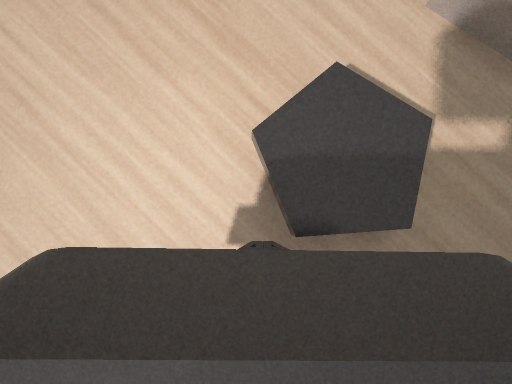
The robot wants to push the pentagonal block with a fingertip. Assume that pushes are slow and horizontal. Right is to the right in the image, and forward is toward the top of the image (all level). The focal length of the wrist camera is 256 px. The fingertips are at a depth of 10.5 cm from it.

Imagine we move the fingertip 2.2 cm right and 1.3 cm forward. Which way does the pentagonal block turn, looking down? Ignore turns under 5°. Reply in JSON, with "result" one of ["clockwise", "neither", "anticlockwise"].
{"result": "anticlockwise"}

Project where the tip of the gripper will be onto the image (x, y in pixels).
(315, 214)

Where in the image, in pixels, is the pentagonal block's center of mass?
(340, 157)
